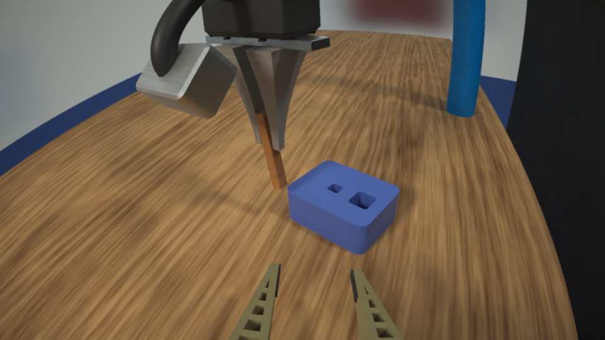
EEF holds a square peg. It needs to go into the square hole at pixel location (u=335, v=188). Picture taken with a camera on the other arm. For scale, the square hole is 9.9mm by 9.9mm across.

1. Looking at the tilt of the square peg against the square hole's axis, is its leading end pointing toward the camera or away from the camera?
Toward
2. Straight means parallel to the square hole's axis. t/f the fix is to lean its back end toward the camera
true
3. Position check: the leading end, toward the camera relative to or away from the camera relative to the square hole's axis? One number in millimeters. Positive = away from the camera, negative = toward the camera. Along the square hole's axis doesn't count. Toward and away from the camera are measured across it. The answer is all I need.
-4.7
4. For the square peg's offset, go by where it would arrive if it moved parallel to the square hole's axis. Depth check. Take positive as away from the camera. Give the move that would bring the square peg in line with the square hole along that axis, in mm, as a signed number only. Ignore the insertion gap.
+4.7
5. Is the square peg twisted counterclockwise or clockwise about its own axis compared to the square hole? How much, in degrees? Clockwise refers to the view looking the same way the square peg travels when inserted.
Can't tell exactly from this view: probably between 10° clockwise and 26° counterclockwise. I'd look again from closer, or from another side.
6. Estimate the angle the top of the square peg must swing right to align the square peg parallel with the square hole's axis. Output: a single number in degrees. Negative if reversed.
+7
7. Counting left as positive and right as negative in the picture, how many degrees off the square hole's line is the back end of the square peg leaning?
7°
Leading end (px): (280, 185)
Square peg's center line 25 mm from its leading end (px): (273, 156)
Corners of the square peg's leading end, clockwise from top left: (272, 187), (280, 182), (288, 184), (280, 189)
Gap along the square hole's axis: 7.8 mm
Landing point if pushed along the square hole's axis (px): (281, 193)
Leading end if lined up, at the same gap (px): (335, 179)
